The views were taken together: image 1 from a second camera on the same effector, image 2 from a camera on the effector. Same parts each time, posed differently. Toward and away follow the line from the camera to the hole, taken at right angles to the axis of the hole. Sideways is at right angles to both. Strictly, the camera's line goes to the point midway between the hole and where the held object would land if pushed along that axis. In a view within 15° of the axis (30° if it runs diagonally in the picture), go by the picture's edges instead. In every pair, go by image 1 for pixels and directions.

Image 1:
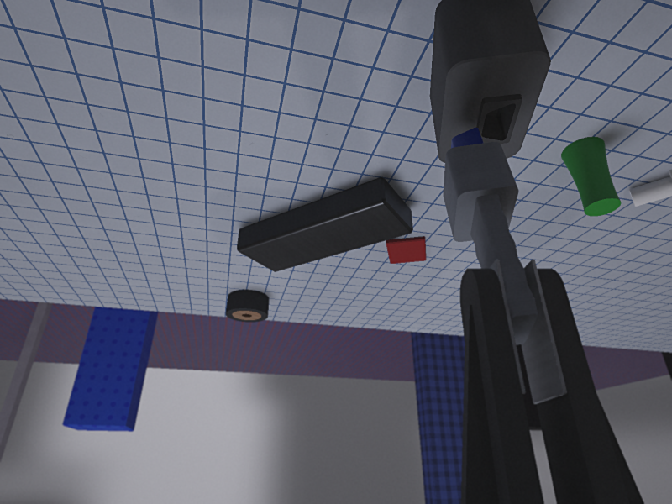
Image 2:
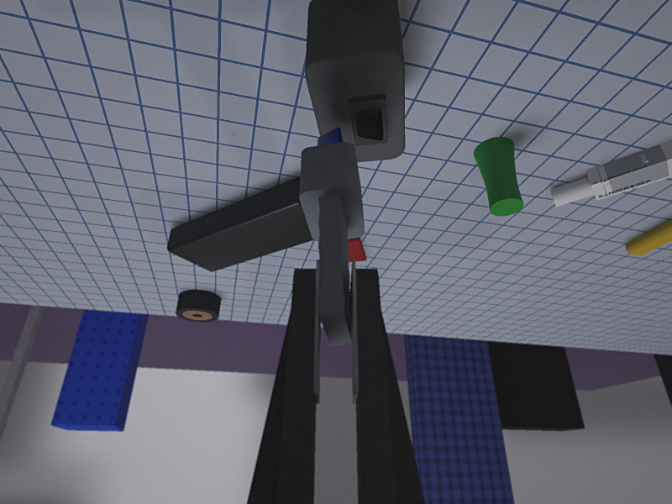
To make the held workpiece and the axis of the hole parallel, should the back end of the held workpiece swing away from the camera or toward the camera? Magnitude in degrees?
away, 8°
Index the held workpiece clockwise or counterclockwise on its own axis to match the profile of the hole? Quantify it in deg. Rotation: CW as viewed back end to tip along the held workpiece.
0°
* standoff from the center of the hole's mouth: 8.0 mm

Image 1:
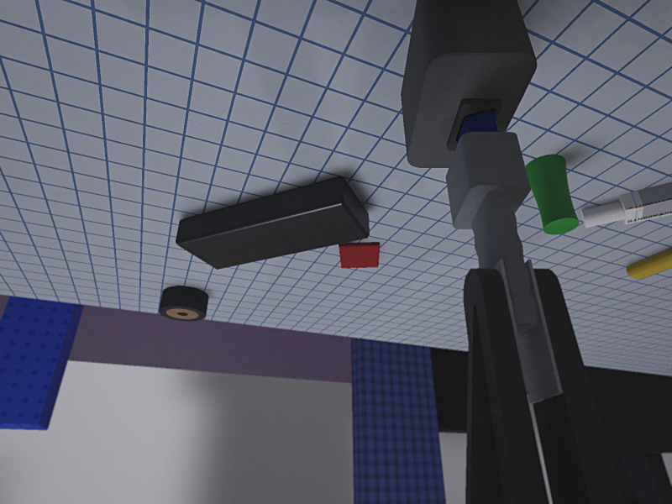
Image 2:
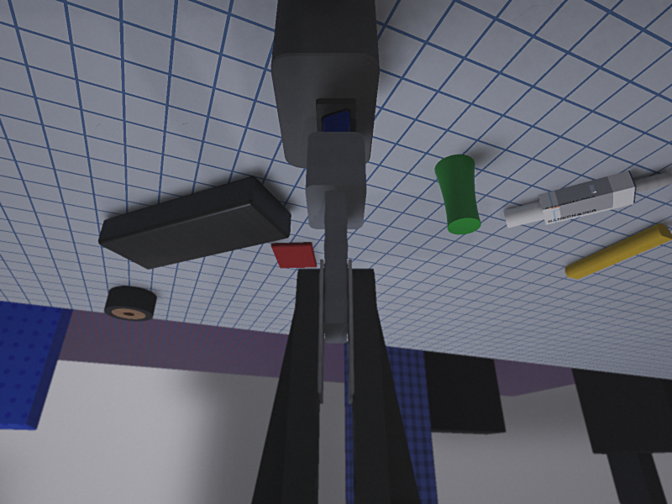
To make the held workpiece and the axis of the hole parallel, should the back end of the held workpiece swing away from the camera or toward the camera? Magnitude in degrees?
0°
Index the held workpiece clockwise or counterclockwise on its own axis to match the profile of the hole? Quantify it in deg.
0°
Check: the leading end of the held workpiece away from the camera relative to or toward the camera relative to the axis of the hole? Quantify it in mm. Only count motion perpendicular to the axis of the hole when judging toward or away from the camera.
0.0 mm
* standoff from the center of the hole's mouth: 0.2 mm

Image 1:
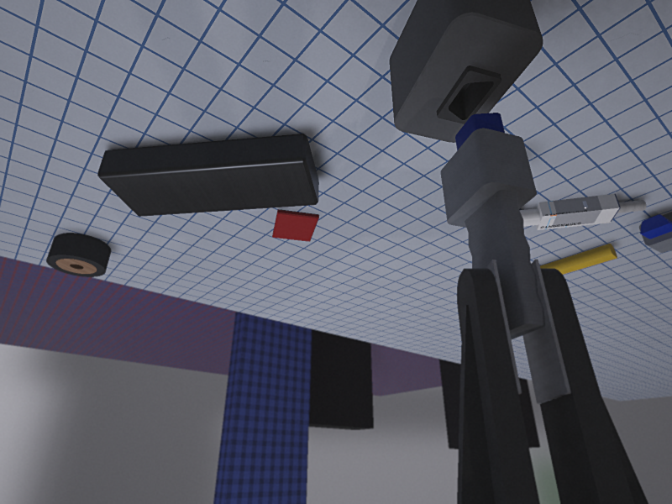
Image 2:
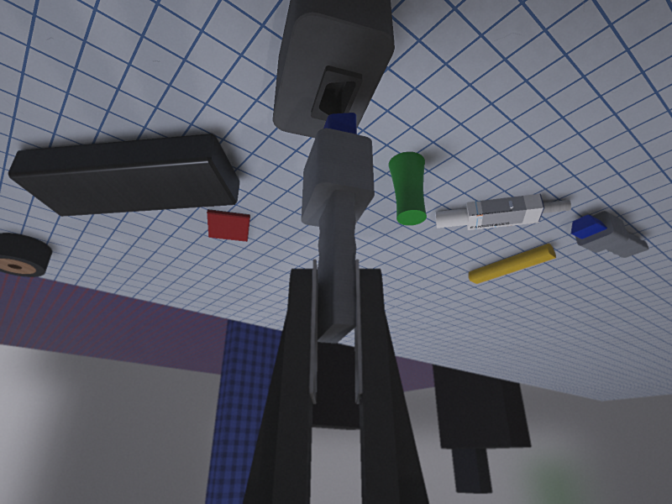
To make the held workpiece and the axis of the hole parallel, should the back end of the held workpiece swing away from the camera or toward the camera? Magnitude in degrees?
0°
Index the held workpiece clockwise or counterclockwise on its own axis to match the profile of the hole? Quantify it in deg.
0°
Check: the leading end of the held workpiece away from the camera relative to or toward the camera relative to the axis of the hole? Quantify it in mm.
away, 0.2 mm
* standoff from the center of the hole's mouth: 10.3 mm

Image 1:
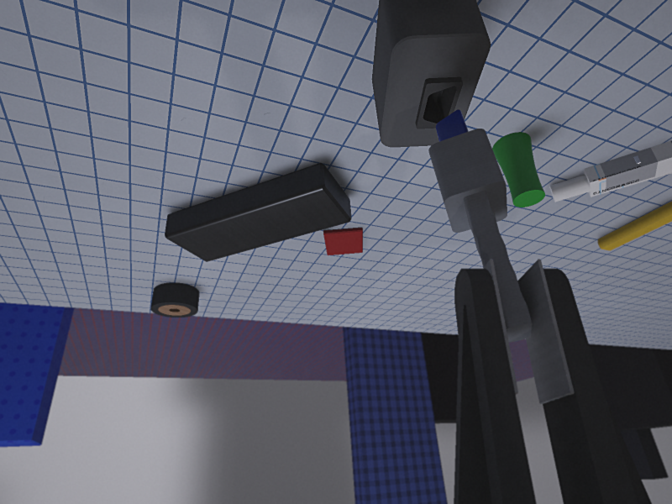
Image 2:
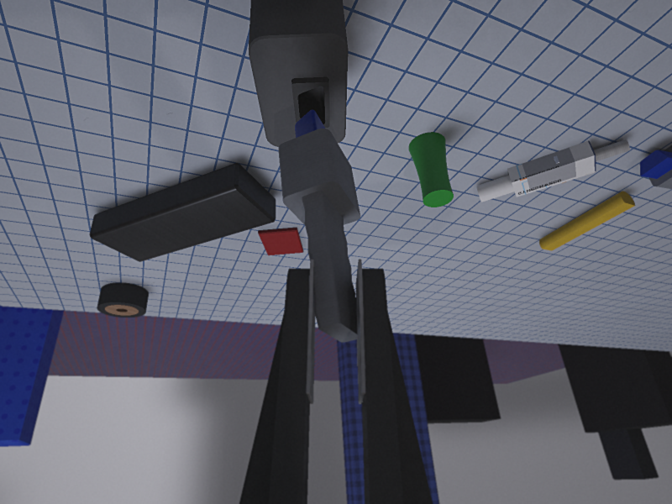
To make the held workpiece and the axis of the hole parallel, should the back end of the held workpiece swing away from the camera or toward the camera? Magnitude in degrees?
toward, 2°
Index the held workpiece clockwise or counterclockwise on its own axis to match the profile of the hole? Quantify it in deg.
clockwise, 22°
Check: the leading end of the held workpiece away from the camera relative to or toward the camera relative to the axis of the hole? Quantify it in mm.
toward, 4.0 mm
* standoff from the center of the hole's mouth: 12.9 mm

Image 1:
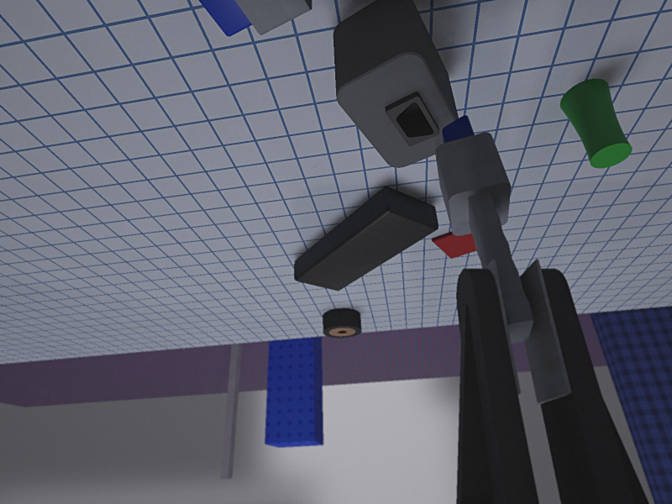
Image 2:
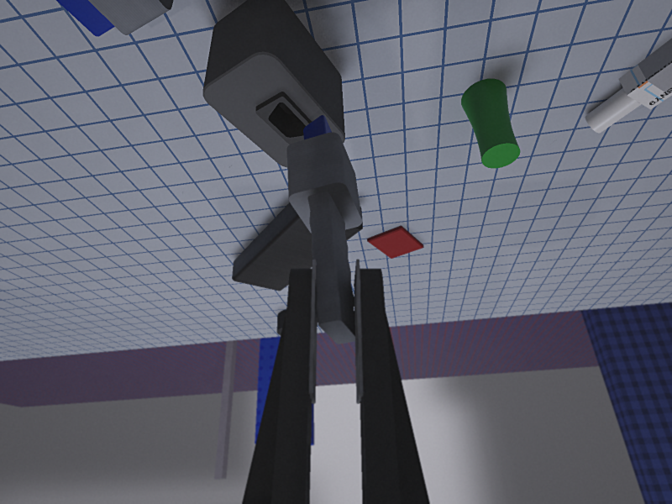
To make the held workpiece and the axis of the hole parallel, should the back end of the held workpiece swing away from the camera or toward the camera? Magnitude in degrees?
away, 1°
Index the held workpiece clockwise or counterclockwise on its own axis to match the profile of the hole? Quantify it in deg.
counterclockwise, 16°
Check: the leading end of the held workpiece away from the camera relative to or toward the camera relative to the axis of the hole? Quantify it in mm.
toward, 1.2 mm
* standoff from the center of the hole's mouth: 9.6 mm

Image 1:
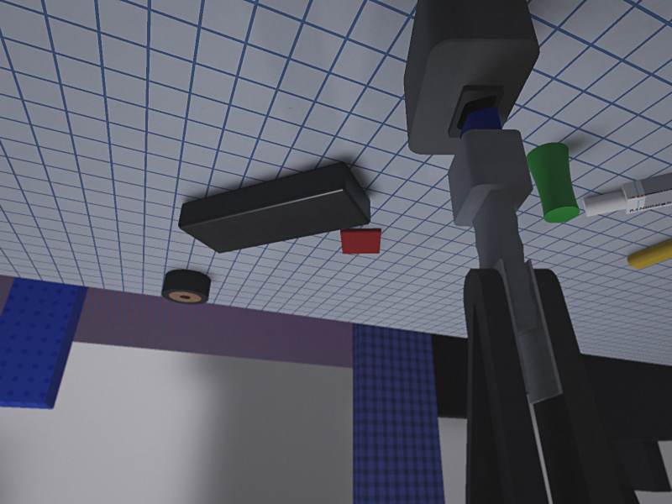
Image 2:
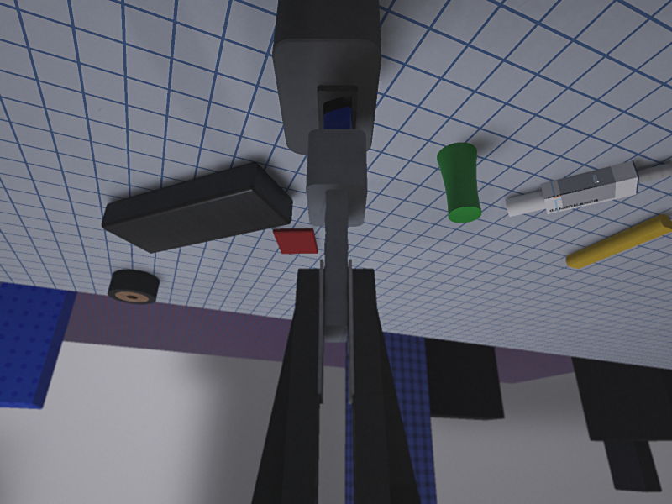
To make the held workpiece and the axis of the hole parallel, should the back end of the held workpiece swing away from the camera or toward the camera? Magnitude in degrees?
0°
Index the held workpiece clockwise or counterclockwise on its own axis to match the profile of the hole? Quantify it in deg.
0°
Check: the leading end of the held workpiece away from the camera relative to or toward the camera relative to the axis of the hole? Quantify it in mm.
0.0 mm
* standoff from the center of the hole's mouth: 3.1 mm
